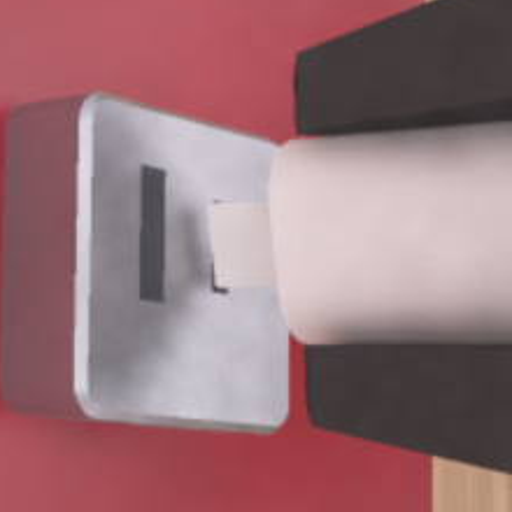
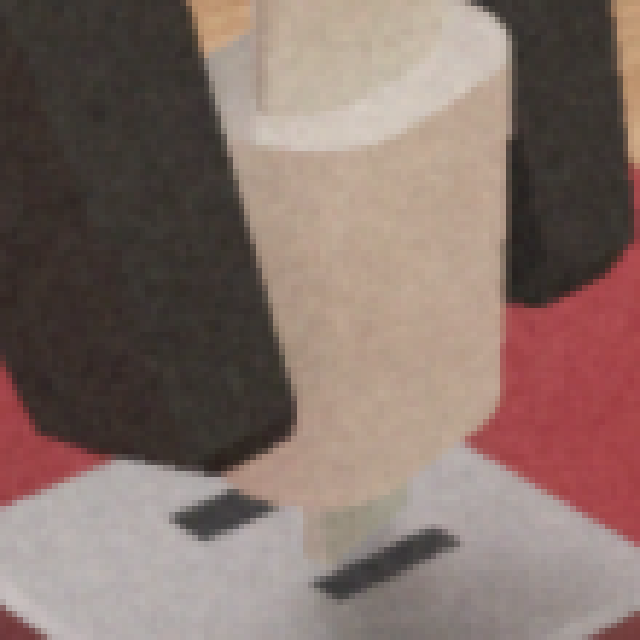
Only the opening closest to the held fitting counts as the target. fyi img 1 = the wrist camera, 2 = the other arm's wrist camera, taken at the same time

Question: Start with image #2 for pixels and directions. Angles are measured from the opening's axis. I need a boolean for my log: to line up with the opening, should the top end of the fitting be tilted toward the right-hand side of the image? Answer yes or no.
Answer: no
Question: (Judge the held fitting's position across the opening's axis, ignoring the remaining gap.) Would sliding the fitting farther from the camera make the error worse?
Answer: Yes
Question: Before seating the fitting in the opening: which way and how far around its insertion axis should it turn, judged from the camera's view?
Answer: clockwise 14°
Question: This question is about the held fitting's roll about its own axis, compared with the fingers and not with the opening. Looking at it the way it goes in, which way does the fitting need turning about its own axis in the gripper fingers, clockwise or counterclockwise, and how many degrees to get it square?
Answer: 9° clockwise
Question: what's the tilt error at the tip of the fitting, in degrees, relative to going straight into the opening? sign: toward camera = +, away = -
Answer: -6°
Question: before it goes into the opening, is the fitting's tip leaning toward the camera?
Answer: no
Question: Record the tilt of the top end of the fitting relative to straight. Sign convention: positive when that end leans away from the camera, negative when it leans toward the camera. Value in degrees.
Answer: -6°
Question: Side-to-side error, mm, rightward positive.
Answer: -1.6 mm
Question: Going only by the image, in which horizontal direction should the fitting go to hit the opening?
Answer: Rightward
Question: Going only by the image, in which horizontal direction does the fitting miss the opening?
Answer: Leftward
